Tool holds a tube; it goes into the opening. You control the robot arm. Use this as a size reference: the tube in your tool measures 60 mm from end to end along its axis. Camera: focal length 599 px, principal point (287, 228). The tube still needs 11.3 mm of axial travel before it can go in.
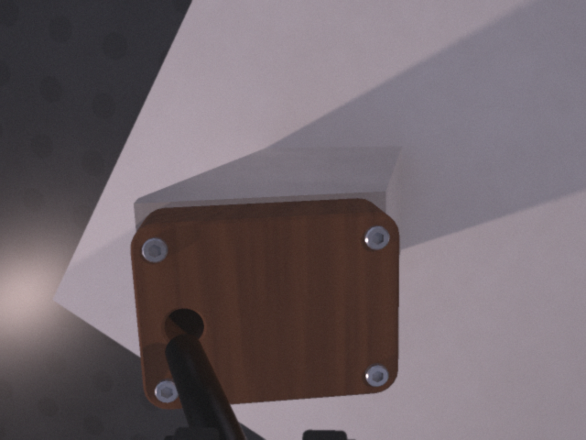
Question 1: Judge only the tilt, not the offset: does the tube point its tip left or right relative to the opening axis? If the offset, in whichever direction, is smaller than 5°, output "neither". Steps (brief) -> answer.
Tip at (183, 351)
20 mm back along its center line: (203, 401)
If it were straight, that would be at (174, 399)
The difference has a component of 28.9 px right
At about 5.81 px/mm, that's 28.9 / 5.81 = 5.0 mm
Its back end leans asin(5.0 / 20) = 14° that way, so its tip points left
=> Left
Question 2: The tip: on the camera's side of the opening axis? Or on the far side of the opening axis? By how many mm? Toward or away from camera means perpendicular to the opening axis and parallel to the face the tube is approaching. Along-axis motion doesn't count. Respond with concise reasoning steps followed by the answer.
Tip at (183, 351), opening at (184, 328)
Gap along the axis ≈ 11.3 mm
Pushed straight in, it lands at (187, 329)
Its miss has a component of 1.1 px away from the camera
Scale that way ≈ 4.23 px/mm
Offset = 1.1 / 4.23 = 0.3 mm
=> 0.3 mm to the far side
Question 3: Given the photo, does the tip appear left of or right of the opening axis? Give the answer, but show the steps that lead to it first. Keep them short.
Tip at (183, 351), opening at (184, 328)
Gap along the axis ≈ 11.3 mm
Pushed straight in, it lands at (187, 329)
Its miss has a component of 3.6 px right
Scale that way ≈ 4.53 px/mm
Offset = 3.6 / 4.53 = 0.8 mm
=> Right
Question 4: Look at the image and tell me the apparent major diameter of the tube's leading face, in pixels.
38
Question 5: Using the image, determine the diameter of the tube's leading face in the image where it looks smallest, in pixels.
33
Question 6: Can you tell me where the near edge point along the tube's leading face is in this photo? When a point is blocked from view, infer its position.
(186, 333)
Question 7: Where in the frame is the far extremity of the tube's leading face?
(180, 368)
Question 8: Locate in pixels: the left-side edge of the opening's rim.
(164, 324)
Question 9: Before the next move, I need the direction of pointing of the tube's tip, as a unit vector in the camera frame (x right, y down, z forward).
[-0.33, -0.25, 0.91]
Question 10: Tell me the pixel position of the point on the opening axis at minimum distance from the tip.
(179, 349)
